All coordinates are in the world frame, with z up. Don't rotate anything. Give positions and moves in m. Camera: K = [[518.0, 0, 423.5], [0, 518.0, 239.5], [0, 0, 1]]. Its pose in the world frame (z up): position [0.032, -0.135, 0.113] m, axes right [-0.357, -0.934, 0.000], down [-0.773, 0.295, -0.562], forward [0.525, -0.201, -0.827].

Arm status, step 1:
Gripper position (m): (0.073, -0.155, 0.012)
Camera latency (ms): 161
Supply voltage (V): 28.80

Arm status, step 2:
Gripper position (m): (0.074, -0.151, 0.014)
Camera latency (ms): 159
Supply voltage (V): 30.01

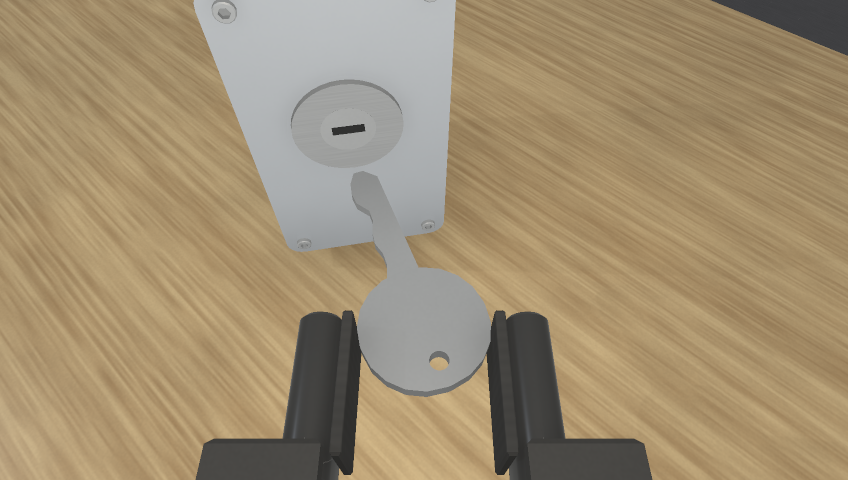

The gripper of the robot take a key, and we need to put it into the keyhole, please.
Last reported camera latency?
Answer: 159 ms

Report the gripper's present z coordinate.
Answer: 0.014 m

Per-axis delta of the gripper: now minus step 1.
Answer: (0.001, 0.004, 0.002)

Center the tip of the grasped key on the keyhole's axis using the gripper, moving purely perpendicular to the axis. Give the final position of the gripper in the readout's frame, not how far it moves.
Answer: (0.074, -0.150, 0.020)
